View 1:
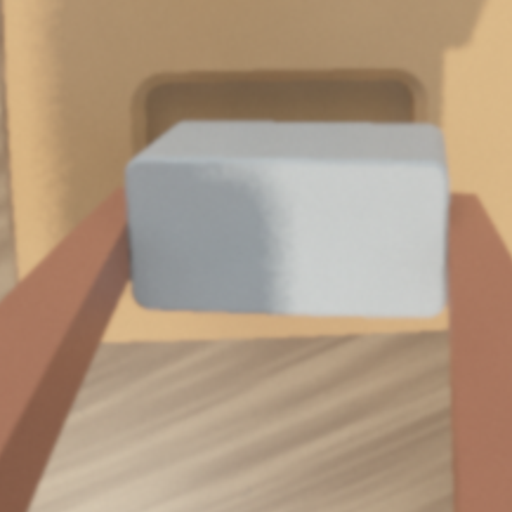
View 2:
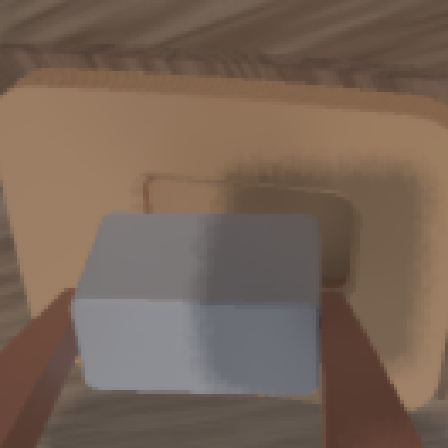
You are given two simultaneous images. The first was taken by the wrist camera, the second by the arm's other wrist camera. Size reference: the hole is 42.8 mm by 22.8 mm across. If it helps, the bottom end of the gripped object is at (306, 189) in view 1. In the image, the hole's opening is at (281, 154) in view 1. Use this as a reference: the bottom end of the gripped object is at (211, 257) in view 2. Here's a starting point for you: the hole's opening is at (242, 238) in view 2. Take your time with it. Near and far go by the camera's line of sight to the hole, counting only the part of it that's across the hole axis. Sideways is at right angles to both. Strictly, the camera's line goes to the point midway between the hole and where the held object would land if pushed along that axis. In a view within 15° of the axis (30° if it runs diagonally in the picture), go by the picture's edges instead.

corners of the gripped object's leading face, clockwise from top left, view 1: (174, 124), (441, 127), (438, 253), (179, 248)
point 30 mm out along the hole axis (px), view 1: (293, 198)
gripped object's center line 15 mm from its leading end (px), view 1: (295, 215)
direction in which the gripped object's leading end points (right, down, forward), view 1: [0.02, -0.20, 0.98]
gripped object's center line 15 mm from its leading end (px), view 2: (203, 307)
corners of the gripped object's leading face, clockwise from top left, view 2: (103, 213), (316, 215), (314, 298), (115, 295)
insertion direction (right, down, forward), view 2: [0.20, -0.58, 0.79]
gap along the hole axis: 11.6 mm
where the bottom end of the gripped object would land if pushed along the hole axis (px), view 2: (227, 223)
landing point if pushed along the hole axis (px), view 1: (300, 173)

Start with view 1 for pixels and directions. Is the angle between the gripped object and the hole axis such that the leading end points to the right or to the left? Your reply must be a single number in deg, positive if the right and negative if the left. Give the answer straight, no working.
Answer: 10.6

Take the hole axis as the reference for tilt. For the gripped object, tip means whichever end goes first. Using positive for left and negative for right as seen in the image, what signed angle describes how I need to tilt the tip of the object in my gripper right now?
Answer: 10.6°

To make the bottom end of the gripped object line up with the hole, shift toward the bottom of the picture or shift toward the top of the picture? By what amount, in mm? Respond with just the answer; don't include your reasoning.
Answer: 3.1 mm up

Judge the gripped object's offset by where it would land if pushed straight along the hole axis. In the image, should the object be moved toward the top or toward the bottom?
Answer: Top

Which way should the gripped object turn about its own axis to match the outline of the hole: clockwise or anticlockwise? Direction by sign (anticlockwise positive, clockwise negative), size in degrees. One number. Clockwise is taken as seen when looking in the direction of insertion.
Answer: 0.0
